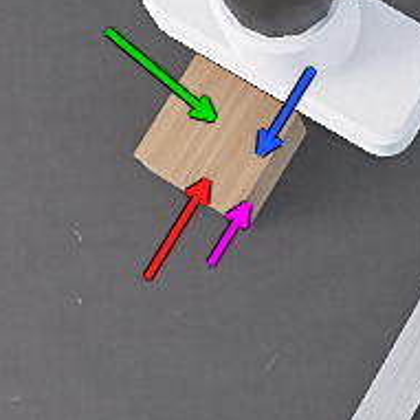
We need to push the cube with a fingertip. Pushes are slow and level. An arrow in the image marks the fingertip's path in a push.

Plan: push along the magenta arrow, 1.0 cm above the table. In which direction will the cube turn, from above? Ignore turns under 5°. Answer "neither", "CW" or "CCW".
CCW
